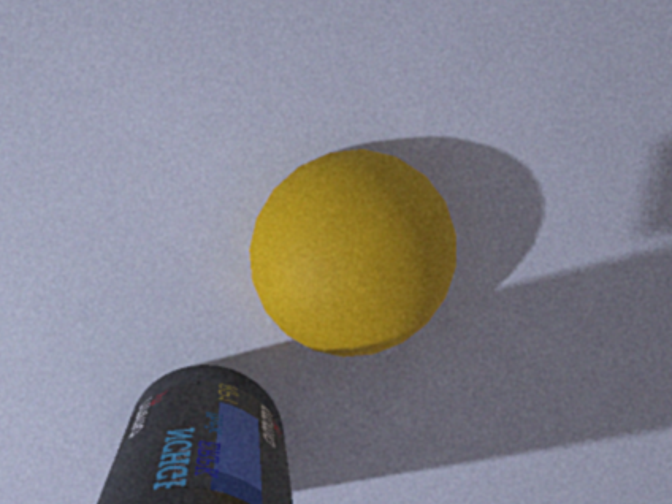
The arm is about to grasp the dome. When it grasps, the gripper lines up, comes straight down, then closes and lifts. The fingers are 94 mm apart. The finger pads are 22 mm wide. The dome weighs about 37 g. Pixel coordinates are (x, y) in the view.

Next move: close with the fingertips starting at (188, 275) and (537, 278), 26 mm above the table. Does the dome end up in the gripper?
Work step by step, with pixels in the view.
Way in: clear.
The fingers overlap it by 5 mm from their tips.
They meet a corner or a slope.
That's too steep for friction to hold.
Answer: No
